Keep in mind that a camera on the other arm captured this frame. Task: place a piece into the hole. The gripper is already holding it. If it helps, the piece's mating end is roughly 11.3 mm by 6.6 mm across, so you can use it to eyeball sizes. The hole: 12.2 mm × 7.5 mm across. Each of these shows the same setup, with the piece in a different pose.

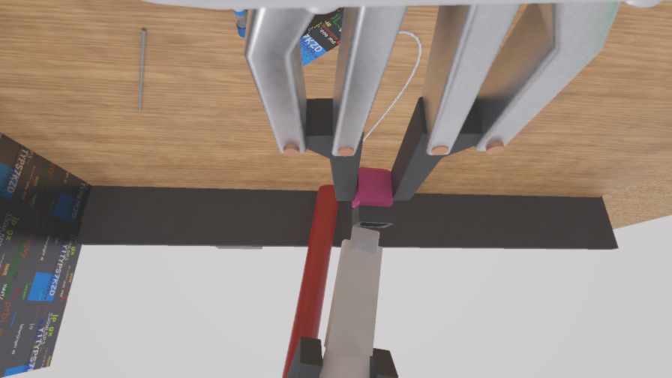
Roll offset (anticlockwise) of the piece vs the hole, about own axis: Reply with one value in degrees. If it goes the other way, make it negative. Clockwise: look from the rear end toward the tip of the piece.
0
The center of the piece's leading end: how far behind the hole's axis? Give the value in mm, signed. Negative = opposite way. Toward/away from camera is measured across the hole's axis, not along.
-3
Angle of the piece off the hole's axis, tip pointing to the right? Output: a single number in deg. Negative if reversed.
9
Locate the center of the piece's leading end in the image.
(364, 230)

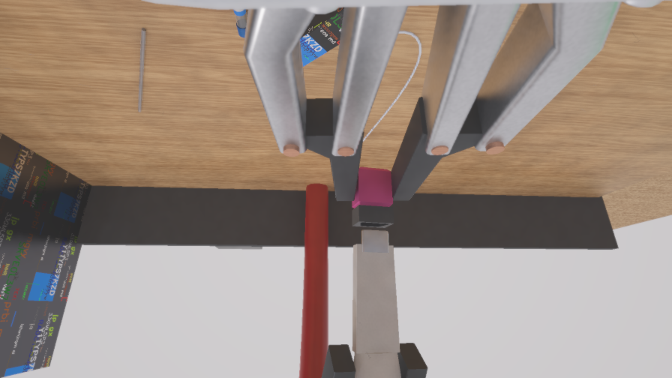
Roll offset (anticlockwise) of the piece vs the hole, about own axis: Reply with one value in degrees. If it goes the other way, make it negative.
0
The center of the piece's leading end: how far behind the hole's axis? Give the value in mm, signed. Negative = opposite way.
0
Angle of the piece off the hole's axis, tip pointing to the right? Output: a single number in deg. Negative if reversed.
0
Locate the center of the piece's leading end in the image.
(372, 231)

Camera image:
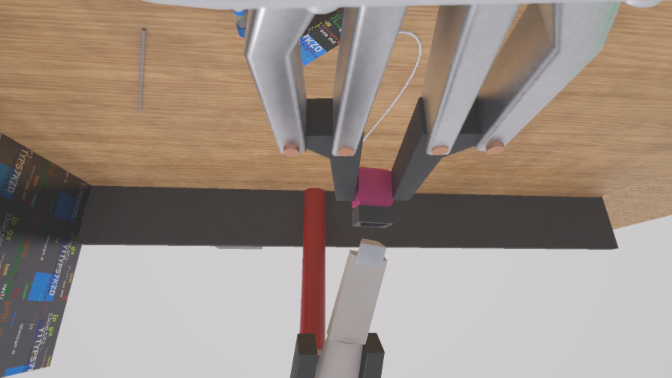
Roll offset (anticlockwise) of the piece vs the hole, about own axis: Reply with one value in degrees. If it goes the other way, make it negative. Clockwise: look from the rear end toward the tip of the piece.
1
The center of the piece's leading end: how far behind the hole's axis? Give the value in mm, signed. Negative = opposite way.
2
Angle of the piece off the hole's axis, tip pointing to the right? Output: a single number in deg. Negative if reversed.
16
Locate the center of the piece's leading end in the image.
(372, 242)

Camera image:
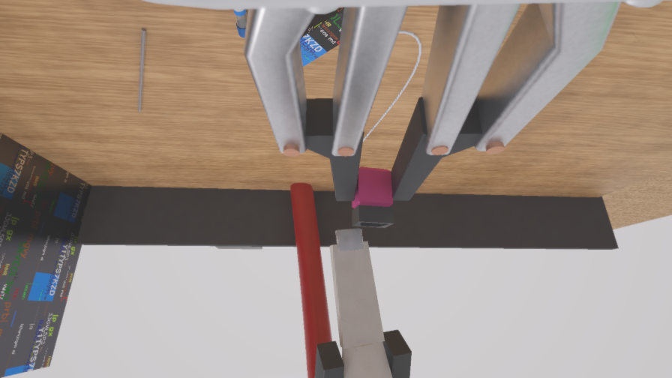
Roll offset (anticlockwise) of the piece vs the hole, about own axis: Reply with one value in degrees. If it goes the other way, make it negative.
0
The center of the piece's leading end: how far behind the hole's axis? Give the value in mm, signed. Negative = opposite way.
3
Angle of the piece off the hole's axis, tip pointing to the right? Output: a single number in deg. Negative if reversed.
-8
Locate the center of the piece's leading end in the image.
(346, 230)

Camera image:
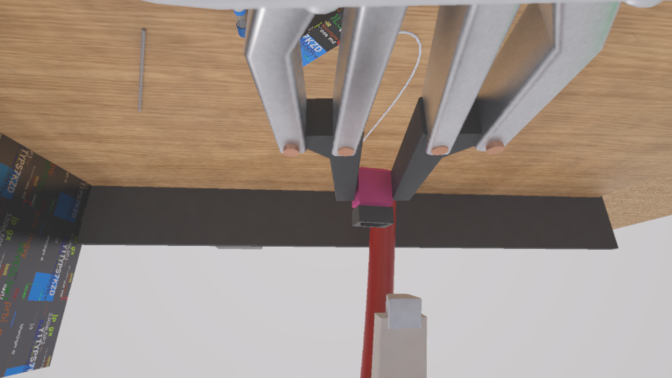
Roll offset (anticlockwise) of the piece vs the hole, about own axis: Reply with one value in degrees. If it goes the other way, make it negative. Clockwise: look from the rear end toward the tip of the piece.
-2
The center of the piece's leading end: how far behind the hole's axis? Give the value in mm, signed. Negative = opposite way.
-23
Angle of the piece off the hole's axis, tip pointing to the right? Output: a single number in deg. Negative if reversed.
4
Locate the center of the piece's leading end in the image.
(401, 296)

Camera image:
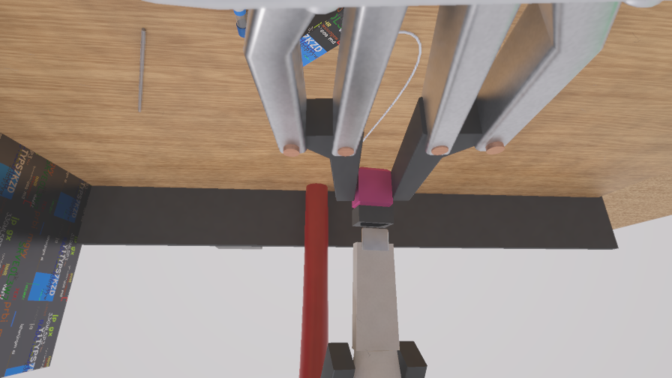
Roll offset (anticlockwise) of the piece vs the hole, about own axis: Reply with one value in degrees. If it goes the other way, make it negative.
0
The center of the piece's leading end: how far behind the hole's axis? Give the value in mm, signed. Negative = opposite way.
0
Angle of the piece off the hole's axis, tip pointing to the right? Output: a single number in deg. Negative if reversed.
0
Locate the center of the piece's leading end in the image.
(372, 229)

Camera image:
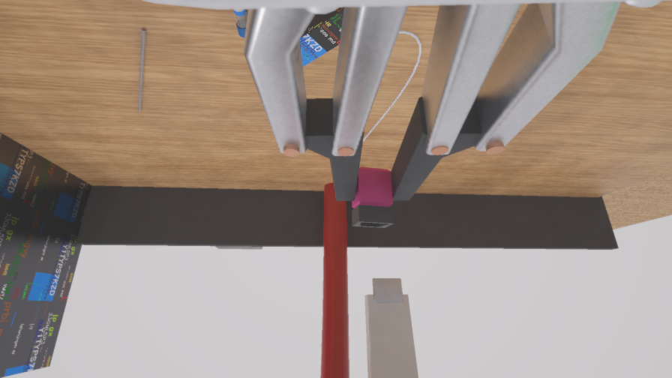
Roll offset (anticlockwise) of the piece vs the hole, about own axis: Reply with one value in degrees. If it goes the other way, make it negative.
6
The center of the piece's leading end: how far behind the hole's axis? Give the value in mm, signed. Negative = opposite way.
-2
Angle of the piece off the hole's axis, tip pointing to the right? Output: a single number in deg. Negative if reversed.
-3
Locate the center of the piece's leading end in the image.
(384, 279)

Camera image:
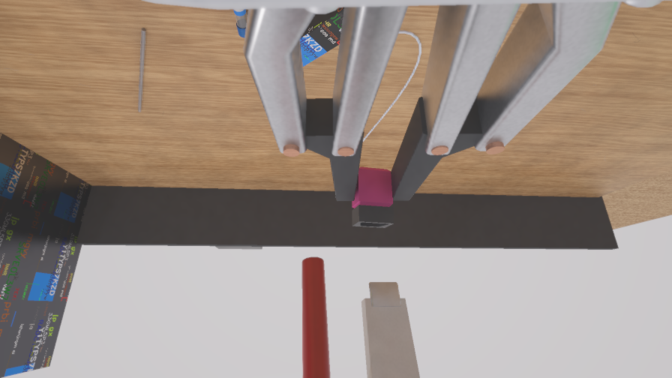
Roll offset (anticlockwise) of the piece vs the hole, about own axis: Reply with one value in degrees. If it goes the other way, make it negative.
2
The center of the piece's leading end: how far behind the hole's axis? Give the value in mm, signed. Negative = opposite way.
-4
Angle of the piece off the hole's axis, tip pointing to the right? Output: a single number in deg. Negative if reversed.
-5
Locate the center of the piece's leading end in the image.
(381, 284)
